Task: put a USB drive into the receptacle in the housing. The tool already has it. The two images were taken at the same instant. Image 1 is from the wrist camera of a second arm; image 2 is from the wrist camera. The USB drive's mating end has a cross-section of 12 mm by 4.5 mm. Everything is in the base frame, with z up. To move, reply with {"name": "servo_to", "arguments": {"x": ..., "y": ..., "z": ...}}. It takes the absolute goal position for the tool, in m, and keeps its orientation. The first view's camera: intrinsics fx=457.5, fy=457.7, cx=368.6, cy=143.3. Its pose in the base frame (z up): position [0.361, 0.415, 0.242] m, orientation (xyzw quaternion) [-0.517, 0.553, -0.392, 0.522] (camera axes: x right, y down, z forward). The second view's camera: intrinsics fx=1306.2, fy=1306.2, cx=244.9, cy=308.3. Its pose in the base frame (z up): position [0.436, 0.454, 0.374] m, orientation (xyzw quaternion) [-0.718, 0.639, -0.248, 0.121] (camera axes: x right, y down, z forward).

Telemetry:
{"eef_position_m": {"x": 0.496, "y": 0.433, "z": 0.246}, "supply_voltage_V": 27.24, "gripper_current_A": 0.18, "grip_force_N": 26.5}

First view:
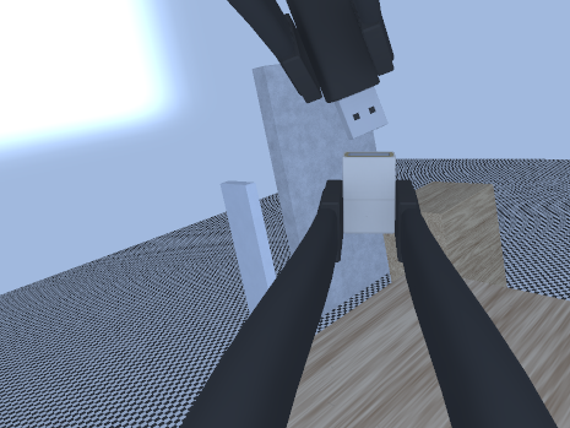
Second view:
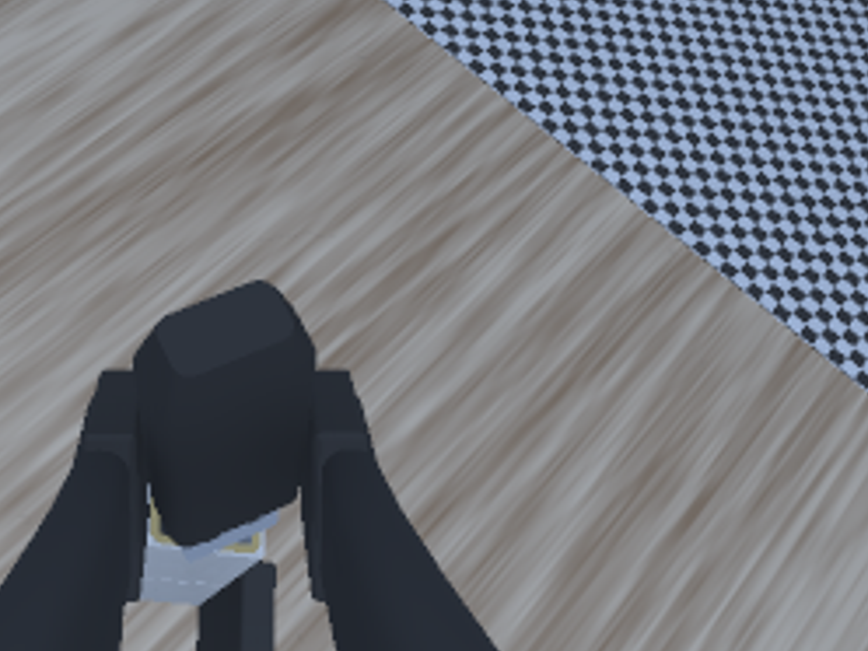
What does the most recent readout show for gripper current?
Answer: 0.18 A
